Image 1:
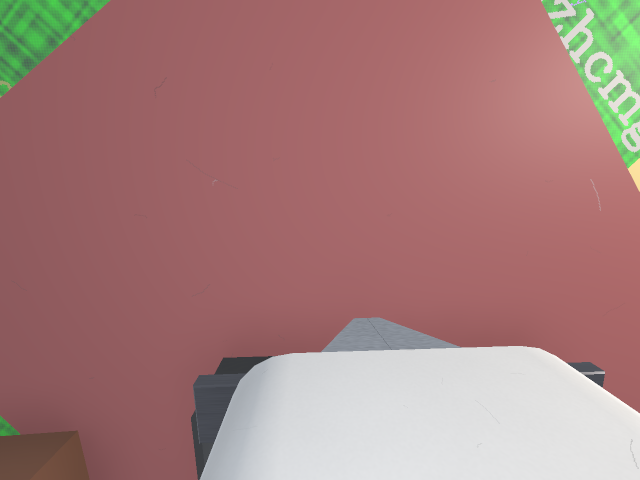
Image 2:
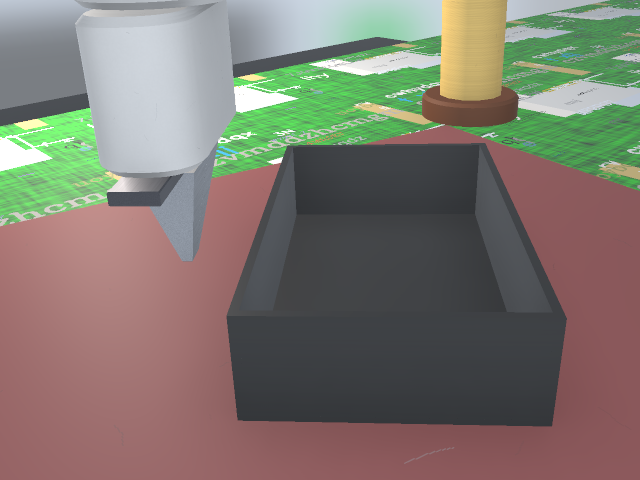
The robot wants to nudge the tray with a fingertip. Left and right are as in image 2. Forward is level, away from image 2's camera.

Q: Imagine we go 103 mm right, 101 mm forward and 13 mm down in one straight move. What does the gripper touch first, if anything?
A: The tray
